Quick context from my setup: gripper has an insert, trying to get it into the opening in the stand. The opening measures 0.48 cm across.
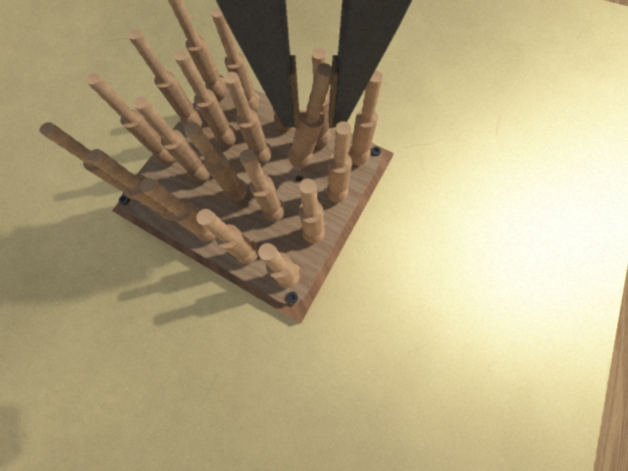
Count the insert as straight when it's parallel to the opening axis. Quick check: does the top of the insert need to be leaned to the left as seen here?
Yes.

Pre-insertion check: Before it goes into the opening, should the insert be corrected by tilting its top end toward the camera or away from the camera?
Its top end should be tilted 3° away from the camera.

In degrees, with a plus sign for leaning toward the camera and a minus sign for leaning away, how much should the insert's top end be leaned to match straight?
-3°

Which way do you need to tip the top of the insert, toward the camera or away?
away
